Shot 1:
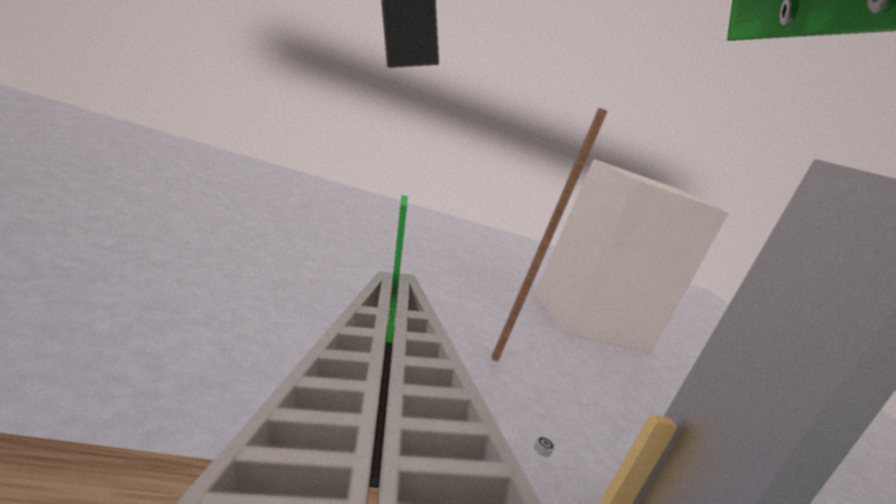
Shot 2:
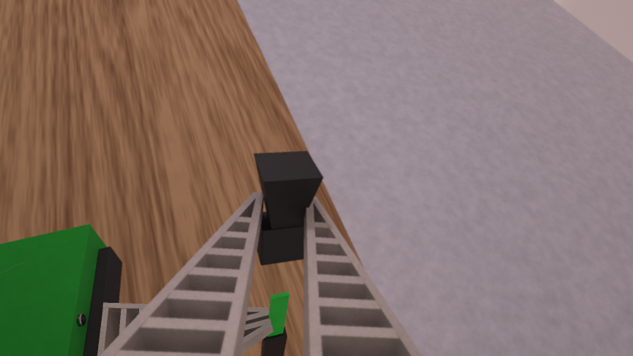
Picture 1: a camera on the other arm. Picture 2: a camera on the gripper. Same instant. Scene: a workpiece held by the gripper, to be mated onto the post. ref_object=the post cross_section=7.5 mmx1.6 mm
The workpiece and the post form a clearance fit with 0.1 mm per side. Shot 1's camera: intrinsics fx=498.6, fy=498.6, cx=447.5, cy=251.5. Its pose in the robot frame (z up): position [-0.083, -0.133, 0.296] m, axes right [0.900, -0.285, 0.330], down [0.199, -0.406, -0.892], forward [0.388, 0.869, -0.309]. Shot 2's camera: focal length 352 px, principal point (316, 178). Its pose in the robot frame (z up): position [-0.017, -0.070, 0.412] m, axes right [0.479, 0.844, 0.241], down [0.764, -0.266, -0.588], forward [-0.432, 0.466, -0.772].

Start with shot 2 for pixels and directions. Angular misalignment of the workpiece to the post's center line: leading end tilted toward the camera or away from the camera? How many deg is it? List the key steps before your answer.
If it were straight, the workpiece would be seen about 36° from end-on
It's seen about 46° from end-on
Its rear end leans 46 - 36 = 10° away from the camera, so its leading end points toward the camera
Final answer: Toward, 10 deg
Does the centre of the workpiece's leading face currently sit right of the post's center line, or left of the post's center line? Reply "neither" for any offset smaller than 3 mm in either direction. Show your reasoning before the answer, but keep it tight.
Leading end at (280, 253), post at (280, 295)
Gap along the axis ≈ 28.6 mm
Pushed straight on, it lands at (275, 294)
Its miss has a component of 4.6 px left
Scale that way ≈ 2.45 px/mm
Offset = 4.6 / 2.45 = 1.9 mm
Final answer: neither
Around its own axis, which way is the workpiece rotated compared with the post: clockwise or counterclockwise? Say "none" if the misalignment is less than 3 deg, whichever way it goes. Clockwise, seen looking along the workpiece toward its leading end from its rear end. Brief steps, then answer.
Across its leading end, its midline runs from (258, 256) to (301, 250)
Matched to the post, that would run from (258, 256) to (301, 249)
So it's rolled about 1° clockwise
Final answer: none
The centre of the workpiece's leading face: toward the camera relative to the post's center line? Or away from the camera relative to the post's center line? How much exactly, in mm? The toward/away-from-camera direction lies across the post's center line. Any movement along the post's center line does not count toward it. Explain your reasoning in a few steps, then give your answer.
Shot 2: leading end at (280, 253), post at (280, 295)
Shot 1: leading end at (414, 66), post at (404, 200)
Let g be the gap along the axis, d the offset away from shot 2's camera, and s the offset to the right in shot 2
s ≈ -1.9 mm
In shot 2 it looks 14.1 mm out along the axis: 0.49 g + 0.87 d + 0.01 s = 14.1
In shot 1 it looks 26.8 mm out along the axis: 0.95 g + 0.1 d + 0.28 s = 26.8
Solving: g = 28.8 mm, d = 0.0 mm
Final answer: 0.0 mm
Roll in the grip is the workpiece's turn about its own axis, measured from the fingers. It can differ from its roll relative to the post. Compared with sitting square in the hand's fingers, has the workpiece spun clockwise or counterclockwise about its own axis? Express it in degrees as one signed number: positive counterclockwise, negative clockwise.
16
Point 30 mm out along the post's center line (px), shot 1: (419, 58)
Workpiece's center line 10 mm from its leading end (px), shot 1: (410, 11)
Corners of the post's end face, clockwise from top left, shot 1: (401, 194), (408, 195), (407, 205), (399, 204)
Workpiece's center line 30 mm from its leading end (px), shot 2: (286, 181)
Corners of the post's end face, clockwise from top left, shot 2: (270, 295), (288, 291), (289, 294), (271, 298)
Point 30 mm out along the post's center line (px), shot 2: (285, 251)
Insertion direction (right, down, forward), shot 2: [-0.14, 0.73, 0.66]
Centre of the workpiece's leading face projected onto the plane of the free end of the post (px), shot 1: (400, 202)
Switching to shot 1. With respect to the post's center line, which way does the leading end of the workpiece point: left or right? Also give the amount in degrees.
Right, 11 deg
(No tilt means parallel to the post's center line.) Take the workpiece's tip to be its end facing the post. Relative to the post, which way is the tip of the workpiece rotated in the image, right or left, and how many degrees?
Right, 11 degrees
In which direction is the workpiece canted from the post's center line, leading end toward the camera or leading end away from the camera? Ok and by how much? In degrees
Toward, 2 deg
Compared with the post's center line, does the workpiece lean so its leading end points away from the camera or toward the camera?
Toward
